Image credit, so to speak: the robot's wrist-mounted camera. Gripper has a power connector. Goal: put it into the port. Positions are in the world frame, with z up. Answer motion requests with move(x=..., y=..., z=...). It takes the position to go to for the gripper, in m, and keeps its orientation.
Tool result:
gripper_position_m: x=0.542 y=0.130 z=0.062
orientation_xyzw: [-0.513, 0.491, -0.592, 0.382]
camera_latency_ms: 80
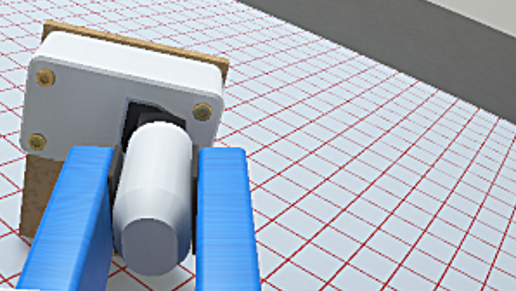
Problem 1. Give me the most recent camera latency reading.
80 ms
